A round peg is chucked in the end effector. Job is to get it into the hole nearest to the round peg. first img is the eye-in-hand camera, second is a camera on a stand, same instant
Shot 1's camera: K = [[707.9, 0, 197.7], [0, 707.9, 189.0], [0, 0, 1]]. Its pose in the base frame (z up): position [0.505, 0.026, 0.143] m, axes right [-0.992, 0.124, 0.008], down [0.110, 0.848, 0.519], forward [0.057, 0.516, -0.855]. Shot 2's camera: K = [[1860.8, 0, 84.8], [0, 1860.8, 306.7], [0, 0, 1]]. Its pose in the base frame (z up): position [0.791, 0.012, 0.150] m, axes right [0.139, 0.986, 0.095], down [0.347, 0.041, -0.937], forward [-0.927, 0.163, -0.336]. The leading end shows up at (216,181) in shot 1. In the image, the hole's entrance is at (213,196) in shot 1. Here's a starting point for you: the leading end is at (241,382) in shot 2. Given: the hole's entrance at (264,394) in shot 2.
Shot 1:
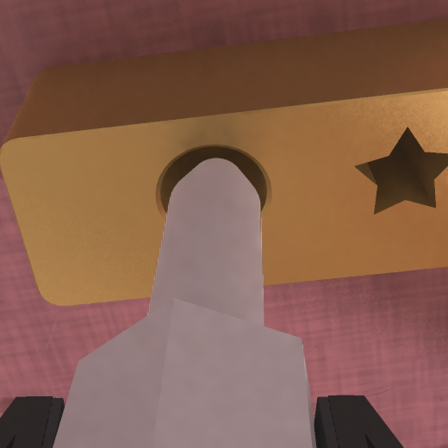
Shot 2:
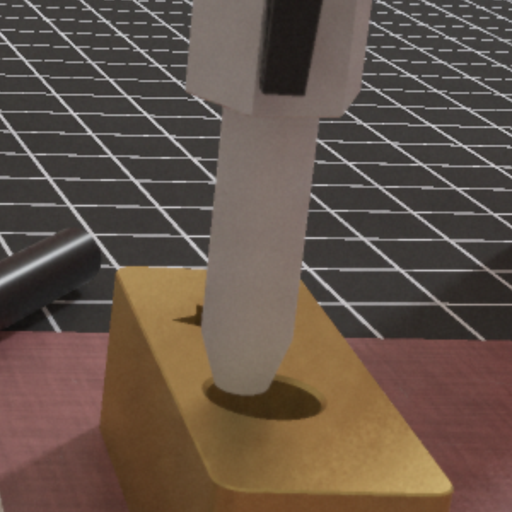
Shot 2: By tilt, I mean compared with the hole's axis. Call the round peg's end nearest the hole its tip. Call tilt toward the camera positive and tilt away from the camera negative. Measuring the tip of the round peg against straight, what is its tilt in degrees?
-4°
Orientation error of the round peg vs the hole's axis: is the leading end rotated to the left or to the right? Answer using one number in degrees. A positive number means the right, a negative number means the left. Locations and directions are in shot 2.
1
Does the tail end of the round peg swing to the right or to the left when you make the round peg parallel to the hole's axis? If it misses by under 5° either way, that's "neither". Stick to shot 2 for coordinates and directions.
neither
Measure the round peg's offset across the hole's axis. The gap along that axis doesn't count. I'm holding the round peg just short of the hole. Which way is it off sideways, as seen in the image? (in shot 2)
Left.
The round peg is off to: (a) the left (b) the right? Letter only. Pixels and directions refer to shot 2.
a
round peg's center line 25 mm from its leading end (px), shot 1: (210,263)
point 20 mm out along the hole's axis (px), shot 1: (217,262)
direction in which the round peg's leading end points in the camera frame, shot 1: [0.06, -0.49, 0.87]
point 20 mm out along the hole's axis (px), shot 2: (279,283)
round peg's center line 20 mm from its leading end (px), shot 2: (253,273)
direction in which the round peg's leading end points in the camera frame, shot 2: [-0.07, 0.91, 0.40]
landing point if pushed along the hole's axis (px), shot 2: (240,391)
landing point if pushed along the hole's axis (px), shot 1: (216,176)
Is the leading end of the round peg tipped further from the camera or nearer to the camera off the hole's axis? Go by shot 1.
further
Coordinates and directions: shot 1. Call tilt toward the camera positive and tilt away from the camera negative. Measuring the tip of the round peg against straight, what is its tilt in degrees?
-2°
